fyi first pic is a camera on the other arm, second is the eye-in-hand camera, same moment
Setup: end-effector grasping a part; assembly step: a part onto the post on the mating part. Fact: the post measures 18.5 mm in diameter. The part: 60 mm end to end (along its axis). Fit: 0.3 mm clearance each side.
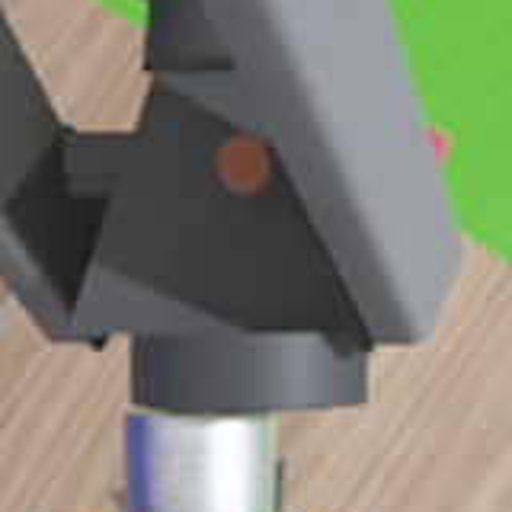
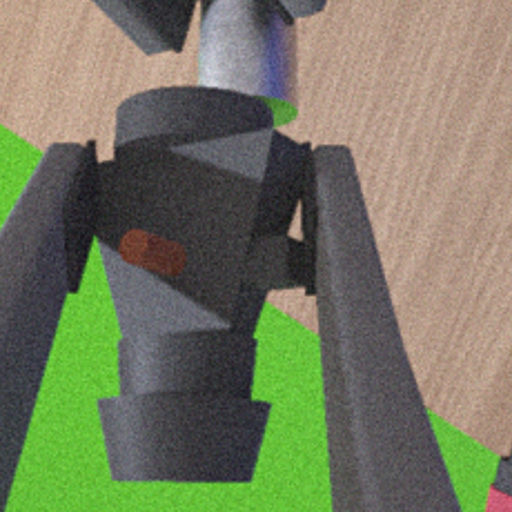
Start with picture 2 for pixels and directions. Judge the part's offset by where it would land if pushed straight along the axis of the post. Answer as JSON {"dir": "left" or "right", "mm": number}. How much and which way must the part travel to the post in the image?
{"dir": "right", "mm": 9}
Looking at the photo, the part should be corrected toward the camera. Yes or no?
No
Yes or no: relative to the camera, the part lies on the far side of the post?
No
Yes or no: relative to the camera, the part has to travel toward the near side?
No
